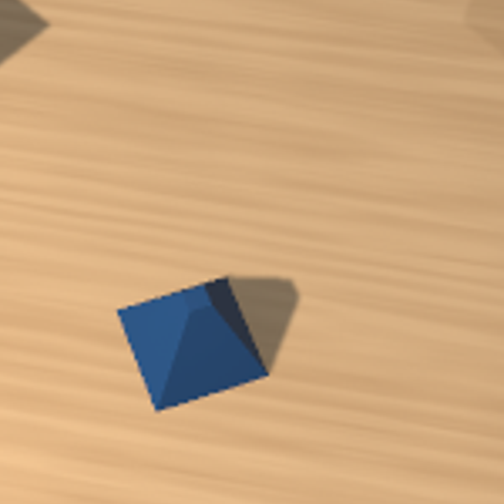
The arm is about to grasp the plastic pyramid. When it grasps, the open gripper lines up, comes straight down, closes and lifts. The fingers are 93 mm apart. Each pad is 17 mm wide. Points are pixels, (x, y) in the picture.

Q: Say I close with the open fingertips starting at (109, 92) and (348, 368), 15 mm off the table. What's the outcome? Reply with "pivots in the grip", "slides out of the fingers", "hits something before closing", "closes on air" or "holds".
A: closes on air
